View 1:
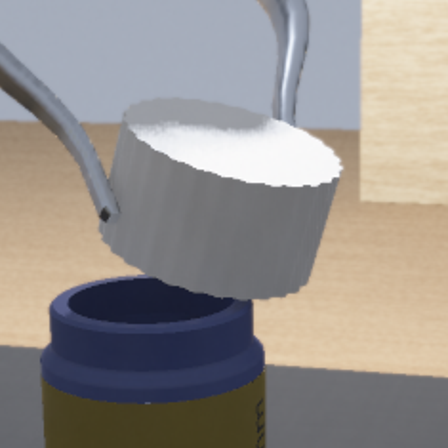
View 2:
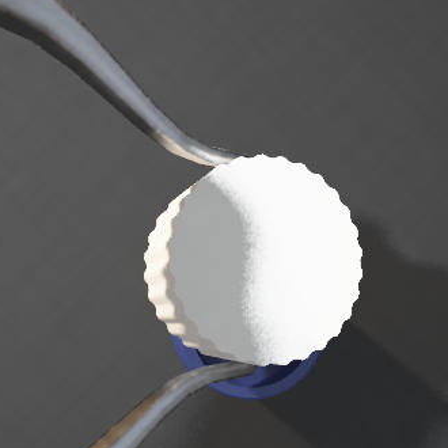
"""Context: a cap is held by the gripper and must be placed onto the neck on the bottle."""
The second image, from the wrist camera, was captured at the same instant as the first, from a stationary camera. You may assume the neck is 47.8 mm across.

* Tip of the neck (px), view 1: (151, 299)
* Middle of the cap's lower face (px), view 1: (204, 248)
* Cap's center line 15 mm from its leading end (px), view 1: (219, 192)
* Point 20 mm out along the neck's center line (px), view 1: (148, 215)
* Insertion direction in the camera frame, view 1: [0.02, 0.96, 0.28]
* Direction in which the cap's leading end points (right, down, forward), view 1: [-0.24, 0.87, 0.42]
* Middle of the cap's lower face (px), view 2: (231, 269)
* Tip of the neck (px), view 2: (253, 327)
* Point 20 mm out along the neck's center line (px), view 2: (263, 339)
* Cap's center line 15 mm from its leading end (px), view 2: (251, 264)
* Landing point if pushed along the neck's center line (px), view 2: (229, 267)
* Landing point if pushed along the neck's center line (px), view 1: (205, 280)
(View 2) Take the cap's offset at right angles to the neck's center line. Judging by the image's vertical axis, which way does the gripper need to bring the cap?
Down
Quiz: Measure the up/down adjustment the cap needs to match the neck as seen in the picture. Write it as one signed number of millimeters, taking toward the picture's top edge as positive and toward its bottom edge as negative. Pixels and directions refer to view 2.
-18.9 mm
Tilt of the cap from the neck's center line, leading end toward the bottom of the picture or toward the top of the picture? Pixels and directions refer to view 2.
Down
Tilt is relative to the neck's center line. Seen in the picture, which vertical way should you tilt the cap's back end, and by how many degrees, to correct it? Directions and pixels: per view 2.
Down, 8°
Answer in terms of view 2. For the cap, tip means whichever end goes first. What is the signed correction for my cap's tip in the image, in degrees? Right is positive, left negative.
15°
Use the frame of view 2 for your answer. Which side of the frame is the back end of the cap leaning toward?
Right
